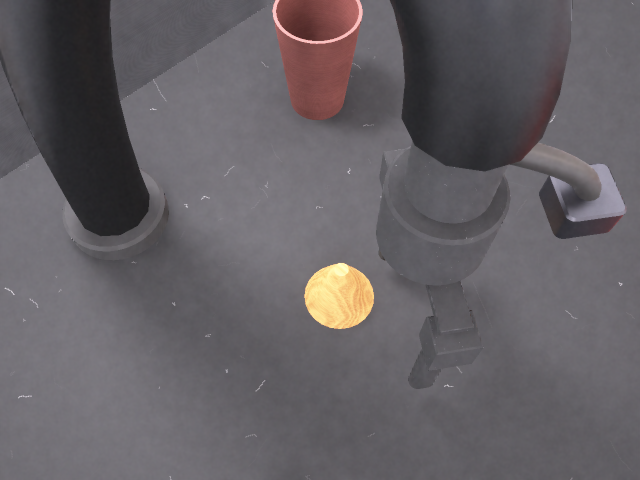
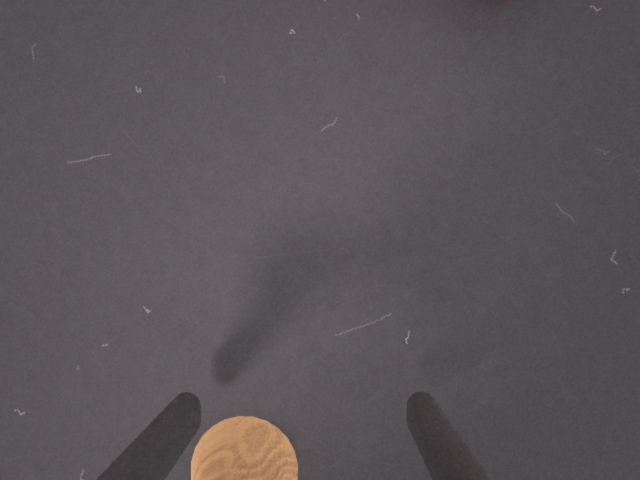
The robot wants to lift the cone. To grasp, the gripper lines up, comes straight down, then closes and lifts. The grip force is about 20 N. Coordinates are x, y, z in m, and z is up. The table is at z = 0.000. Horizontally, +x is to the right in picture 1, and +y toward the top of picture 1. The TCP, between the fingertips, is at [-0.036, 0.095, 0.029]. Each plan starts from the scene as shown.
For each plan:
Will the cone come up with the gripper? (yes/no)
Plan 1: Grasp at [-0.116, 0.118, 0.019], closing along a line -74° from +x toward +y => no
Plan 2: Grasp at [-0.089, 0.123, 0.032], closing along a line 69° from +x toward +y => yes
